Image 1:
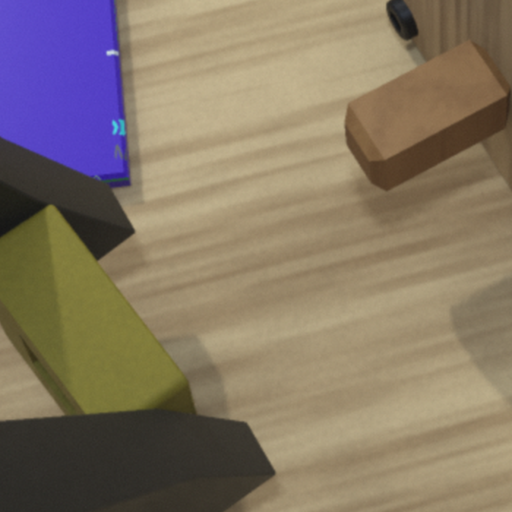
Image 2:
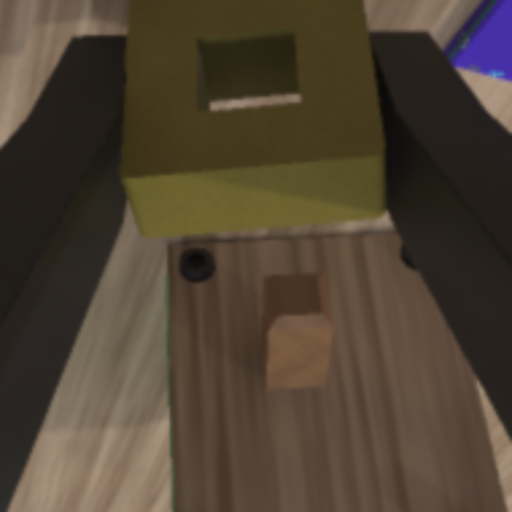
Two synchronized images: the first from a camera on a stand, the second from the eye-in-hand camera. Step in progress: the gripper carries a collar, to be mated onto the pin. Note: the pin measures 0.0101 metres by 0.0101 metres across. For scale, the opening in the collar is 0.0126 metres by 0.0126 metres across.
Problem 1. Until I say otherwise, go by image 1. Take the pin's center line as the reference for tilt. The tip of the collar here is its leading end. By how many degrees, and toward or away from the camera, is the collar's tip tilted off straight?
3 degrees, away from the camera.
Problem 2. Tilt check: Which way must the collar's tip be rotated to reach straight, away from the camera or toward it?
The tip must be rotated 3° toward the camera.
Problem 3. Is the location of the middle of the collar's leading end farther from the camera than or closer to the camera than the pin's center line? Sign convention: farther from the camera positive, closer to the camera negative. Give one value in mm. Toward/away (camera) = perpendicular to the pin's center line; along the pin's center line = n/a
-2
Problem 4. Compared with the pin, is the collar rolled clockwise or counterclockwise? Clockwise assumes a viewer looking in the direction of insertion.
clockwise
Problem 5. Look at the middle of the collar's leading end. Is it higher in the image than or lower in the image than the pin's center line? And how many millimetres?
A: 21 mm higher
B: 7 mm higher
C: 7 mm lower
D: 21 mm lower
C
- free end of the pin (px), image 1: (357, 152)
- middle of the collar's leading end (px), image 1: (131, 329)
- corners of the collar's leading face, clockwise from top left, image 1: (50, 199), (189, 381), (207, 450), (80, 284)
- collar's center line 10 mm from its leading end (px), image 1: (69, 372)
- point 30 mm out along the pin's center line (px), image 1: (165, 254)
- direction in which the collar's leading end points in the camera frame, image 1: [0.79, -0.56, 0.25]
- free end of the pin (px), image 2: (298, 295)
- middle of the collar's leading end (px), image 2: (257, 133)
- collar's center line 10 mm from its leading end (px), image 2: (249, 83)
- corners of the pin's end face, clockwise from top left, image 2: (274, 278), (317, 276), (322, 313), (278, 316)
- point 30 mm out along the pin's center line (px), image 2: (307, 179)
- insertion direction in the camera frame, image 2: [0.02, 0.68, 0.74]
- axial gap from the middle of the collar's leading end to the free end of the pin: 39 mm
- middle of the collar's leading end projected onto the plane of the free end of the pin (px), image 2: (254, 290)
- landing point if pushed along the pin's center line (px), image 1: (382, 195)
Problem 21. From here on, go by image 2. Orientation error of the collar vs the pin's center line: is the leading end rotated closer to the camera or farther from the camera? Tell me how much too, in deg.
1° farther
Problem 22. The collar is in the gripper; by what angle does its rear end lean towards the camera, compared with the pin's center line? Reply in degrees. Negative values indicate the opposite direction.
1
